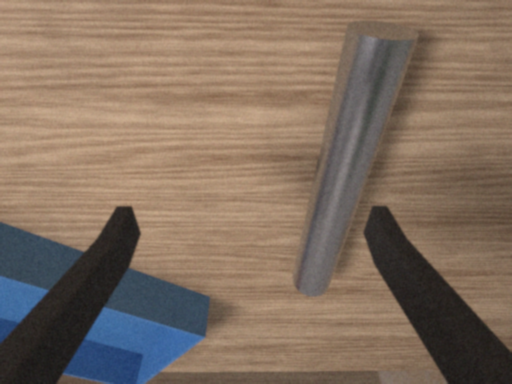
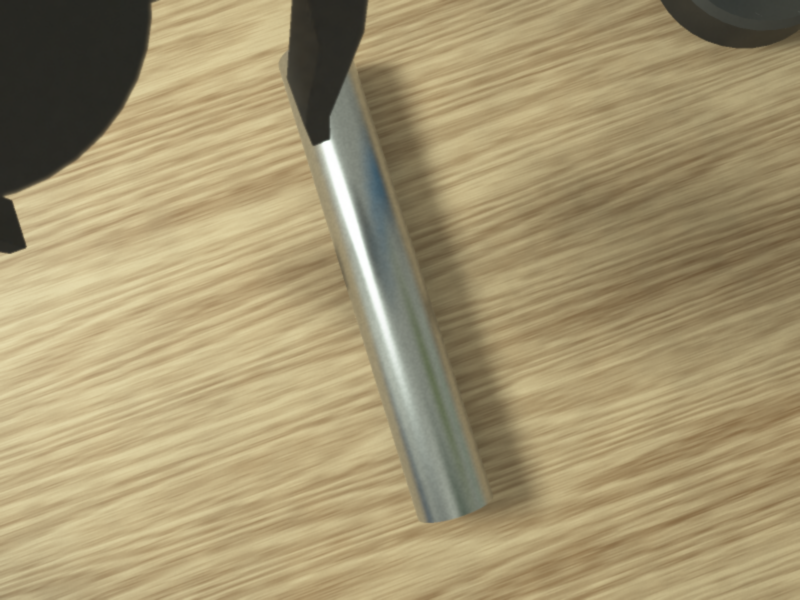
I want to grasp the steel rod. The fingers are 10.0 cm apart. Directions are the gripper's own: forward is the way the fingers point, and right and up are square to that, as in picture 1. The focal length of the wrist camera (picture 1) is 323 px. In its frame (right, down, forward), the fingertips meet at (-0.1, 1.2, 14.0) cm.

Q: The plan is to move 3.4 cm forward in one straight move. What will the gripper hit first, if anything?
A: Nothing

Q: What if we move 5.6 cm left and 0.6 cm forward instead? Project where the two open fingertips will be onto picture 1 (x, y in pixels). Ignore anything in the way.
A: (13, 211) and (239, 211)

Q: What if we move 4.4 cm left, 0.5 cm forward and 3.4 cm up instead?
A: (0, 146) and (267, 147)
